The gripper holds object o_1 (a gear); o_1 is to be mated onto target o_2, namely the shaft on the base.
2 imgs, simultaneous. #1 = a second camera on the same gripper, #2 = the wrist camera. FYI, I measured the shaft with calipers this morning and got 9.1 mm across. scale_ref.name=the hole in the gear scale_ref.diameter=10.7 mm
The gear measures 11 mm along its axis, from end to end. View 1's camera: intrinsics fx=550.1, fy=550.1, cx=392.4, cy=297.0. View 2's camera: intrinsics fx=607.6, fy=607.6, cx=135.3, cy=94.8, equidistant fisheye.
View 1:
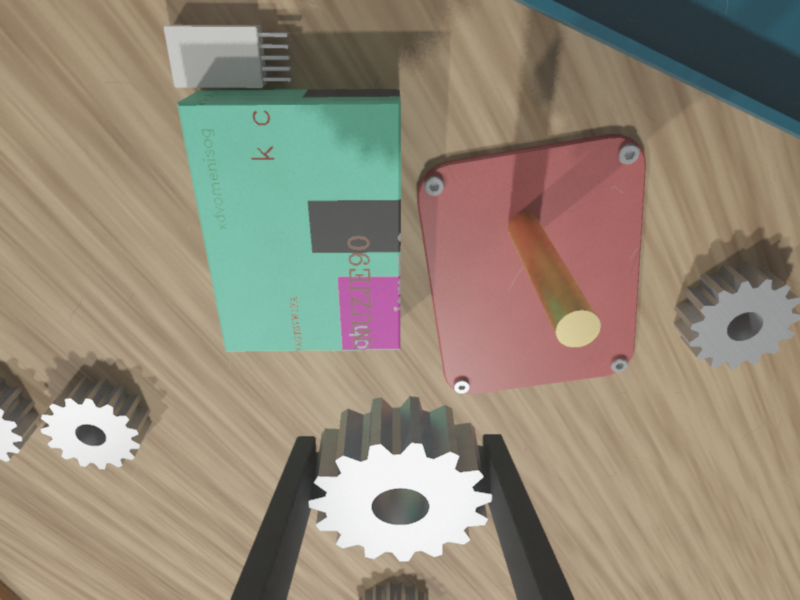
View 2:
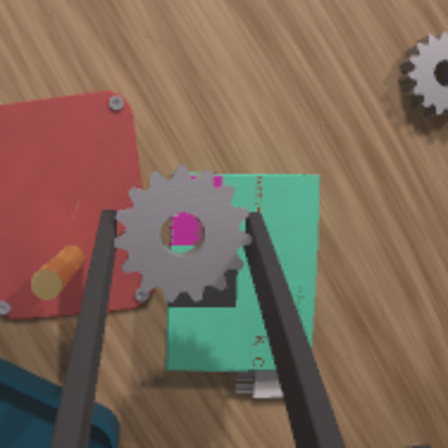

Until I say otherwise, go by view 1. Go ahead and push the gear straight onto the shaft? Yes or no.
No. Shift the gear 41.0 mm right and 8.4 mm to the near side. Then push it straight on.
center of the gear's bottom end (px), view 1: [399, 457]
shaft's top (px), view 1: [578, 329]
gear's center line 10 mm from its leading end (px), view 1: [400, 500]
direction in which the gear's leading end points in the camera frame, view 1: [0.00, -0.53, 0.85]
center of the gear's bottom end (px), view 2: [180, 231]
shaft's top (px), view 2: [45, 284]
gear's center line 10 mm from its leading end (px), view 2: [182, 234]
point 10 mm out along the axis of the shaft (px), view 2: [39, 291]
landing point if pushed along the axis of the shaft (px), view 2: [178, 225]
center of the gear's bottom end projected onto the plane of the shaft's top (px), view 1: [398, 400]
